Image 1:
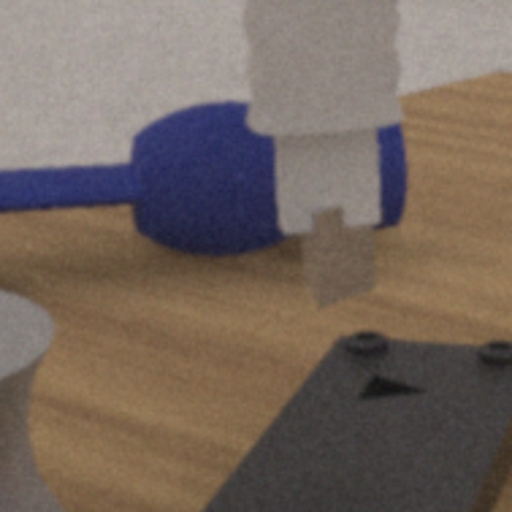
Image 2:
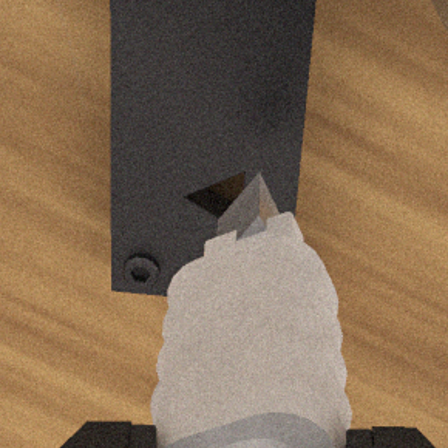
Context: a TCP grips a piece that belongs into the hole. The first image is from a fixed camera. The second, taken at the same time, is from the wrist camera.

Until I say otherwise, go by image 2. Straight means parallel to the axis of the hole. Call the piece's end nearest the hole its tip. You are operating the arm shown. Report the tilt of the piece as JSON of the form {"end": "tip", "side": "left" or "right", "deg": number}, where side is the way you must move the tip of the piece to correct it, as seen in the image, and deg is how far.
{"end": "tip", "side": "right", "deg": 3.4}

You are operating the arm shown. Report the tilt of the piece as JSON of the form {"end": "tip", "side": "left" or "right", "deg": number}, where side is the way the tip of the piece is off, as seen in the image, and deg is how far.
{"end": "tip", "side": "left", "deg": 3.4}

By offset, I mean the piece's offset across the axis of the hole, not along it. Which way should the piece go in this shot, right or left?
It should go left.

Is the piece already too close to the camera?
Yes

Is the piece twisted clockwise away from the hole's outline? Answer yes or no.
No

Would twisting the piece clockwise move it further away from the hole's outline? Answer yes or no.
No

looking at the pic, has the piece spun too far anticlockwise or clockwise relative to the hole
anticlockwise
